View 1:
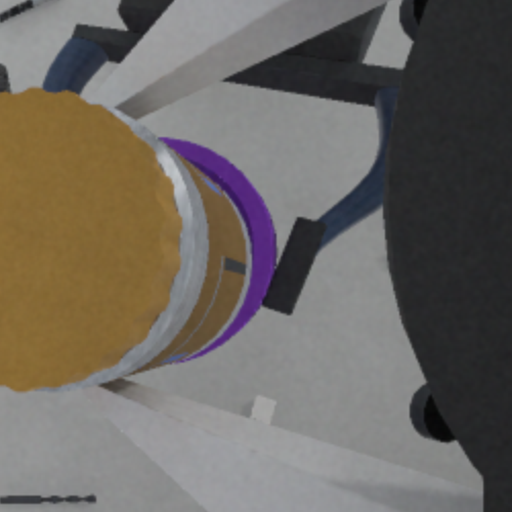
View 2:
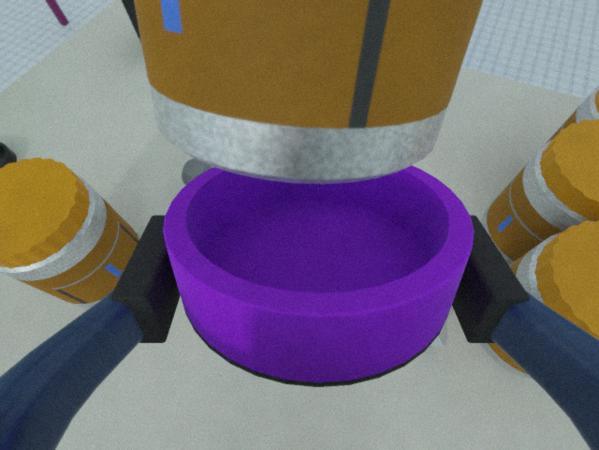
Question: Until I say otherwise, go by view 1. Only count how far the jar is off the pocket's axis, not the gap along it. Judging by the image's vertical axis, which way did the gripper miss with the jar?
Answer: Down
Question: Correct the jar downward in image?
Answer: No
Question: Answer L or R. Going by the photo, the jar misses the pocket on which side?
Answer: R
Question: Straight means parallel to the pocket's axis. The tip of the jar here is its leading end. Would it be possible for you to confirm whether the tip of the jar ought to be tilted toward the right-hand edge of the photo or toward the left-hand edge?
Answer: It ought to be tilted toward the left-hand edge.
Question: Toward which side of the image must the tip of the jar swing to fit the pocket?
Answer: Left
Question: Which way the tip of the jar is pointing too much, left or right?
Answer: It points too much to the right.
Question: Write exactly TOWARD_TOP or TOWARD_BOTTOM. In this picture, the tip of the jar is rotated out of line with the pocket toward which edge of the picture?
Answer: TOWARD_BOTTOM
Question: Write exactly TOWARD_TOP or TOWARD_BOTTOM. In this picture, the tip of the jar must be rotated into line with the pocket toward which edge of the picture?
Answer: TOWARD_TOP
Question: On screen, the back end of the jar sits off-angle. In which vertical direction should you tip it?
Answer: Down
